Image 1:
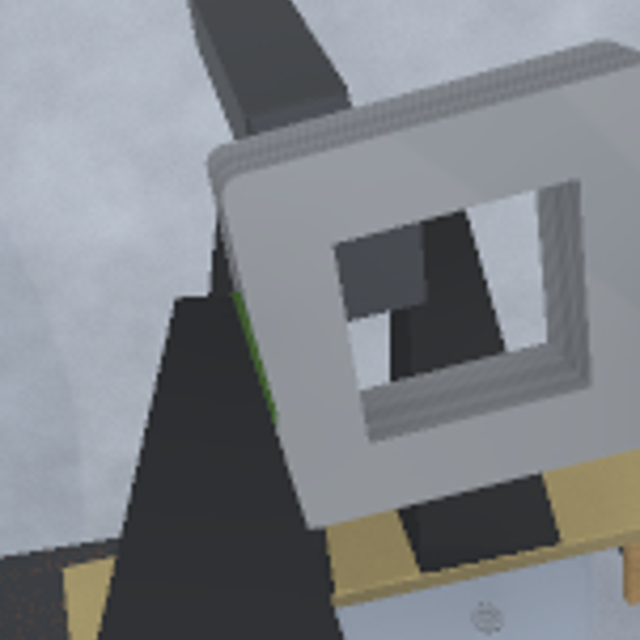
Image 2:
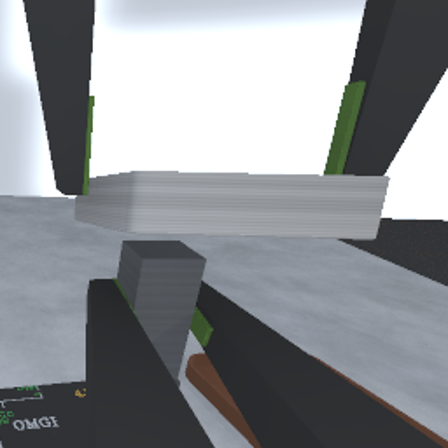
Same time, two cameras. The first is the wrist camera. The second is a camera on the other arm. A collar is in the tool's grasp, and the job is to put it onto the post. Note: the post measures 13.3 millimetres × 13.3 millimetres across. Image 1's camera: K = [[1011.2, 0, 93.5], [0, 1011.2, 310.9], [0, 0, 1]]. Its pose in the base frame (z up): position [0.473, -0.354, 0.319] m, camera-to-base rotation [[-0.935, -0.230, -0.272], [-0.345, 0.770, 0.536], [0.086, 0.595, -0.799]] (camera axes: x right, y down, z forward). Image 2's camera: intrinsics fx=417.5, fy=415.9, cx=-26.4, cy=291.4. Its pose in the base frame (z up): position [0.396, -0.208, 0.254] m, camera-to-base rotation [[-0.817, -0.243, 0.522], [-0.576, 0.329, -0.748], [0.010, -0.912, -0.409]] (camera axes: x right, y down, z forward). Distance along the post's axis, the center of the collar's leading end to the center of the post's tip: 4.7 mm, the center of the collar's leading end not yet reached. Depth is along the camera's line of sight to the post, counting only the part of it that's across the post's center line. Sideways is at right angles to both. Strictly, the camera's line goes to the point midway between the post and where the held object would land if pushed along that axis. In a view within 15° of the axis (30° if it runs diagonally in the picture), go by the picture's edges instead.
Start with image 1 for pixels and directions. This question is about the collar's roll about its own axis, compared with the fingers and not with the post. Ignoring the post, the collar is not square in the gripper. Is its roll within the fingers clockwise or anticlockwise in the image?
Anticlockwise

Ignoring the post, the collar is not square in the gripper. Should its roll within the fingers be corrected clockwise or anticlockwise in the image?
Clockwise

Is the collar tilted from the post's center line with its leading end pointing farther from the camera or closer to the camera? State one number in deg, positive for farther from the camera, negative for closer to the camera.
10

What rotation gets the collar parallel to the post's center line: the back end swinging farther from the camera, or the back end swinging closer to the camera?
Farther

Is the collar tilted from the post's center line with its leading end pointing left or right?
Left

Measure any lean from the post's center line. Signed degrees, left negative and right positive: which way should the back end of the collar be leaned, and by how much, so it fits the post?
-5°

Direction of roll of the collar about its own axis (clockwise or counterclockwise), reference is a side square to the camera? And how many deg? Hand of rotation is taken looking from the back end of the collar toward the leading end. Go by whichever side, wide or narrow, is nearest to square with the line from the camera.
28 deg clockwise
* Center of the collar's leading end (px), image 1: (432, 277)
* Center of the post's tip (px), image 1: (366, 272)
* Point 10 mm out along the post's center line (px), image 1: (393, 325)
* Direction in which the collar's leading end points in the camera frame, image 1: [-0.05, -0.43, 0.90]
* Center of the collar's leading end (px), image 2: (192, 227)
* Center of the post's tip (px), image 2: (161, 249)
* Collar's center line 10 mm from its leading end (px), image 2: (198, 180)
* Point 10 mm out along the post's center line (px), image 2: (170, 204)
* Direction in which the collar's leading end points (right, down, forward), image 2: [-0.02, 0.97, 0.23]
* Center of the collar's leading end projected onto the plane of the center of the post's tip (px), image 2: (187, 247)
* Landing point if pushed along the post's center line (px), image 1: (418, 254)

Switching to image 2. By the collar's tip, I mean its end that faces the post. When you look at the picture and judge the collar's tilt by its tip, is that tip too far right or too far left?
The tip is too far right.

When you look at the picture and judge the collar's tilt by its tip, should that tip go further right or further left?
The tip should go further left.
